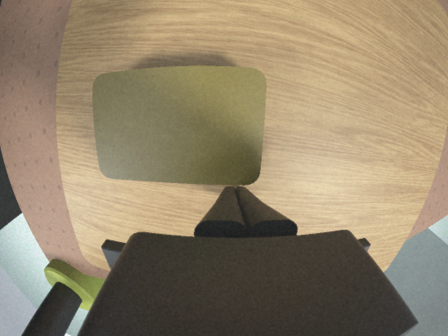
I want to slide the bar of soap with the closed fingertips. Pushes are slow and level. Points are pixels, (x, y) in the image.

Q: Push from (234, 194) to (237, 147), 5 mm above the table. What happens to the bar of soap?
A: It slides, and turns counterclockwise by about 20° (seen from above).
